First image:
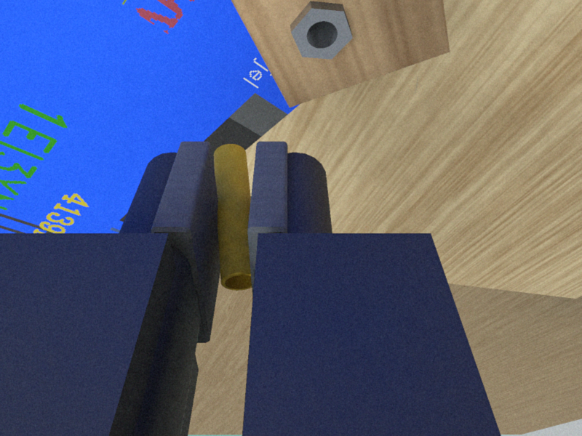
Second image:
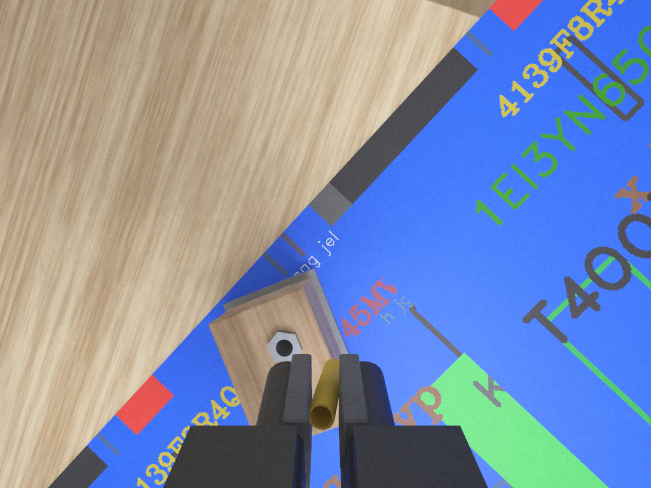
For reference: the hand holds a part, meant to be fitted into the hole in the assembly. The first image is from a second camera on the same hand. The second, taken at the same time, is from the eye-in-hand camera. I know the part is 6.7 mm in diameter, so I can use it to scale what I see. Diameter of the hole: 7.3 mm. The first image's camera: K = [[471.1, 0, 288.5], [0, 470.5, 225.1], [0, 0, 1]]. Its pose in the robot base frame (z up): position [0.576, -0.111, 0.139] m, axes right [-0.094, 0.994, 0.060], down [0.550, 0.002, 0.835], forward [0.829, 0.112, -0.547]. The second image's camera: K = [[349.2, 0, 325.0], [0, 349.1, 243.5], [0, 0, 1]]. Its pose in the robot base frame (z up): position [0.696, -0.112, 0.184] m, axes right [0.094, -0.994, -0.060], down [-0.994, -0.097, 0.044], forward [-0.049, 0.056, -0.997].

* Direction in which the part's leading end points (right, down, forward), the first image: [-0.13, -0.83, 0.54]
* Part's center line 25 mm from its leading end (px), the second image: [323, 407]
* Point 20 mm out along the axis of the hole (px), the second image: [274, 366]
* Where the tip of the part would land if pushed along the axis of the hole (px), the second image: [336, 337]
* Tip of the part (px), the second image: [333, 368]
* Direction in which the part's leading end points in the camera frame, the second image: [0.13, -0.04, 0.99]
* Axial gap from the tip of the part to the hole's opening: 32 mm
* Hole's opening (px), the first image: [322, 35]
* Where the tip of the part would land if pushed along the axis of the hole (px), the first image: [231, 56]
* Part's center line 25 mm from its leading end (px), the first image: [238, 260]
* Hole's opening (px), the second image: [284, 348]

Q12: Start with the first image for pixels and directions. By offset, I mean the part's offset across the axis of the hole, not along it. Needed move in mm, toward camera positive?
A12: 4 mm
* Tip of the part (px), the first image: [230, 155]

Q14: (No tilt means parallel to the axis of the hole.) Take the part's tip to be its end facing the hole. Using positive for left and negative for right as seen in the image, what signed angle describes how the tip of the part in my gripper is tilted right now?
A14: 4°
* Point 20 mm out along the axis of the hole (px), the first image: [331, 92]
